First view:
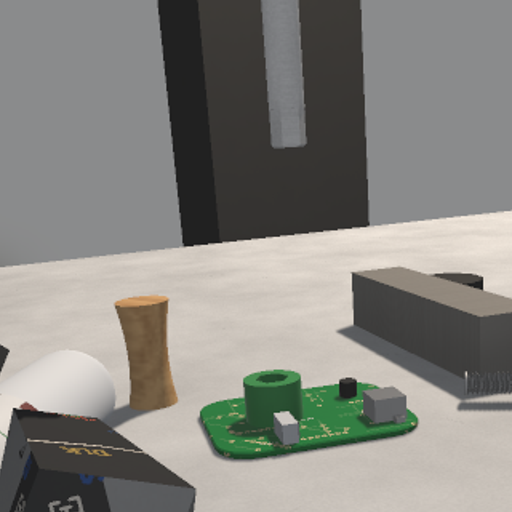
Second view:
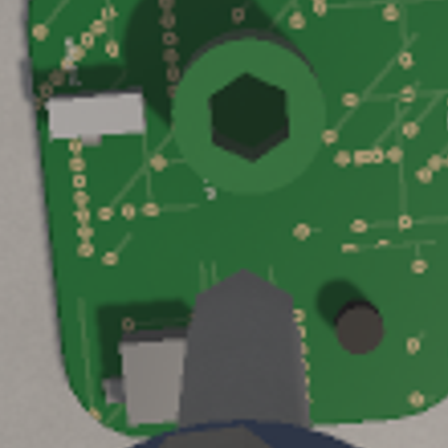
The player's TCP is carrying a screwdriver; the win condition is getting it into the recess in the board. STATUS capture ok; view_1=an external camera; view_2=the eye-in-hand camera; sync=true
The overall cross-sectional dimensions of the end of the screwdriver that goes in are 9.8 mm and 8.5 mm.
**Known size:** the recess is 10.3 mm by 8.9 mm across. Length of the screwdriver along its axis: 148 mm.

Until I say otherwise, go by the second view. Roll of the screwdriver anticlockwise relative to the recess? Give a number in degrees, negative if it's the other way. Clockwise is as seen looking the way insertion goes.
-5
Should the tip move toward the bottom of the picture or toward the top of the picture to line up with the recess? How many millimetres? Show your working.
Tip at (244, 321), recess at (248, 117)
Gap along the axis ≈ 66.3 mm
Pushed straight in, it lands at (244, 203)
Its miss has a component of 85.5 px toward the bottom of the picture
Scale that way ≈ 8.78 px/mm
Offset = 85.5 / 8.78 = 9.7 mm
Answer: Up, 9.7 mm
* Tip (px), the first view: (289, 147)
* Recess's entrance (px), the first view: (271, 378)
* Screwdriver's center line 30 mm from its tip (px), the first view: (281, 30)
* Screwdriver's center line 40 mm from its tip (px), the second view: (243, 435)
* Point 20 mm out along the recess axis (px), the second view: (249, 141)
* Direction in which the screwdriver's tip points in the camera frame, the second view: [0.00, -0.29, 0.96]
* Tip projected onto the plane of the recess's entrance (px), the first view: (303, 374)
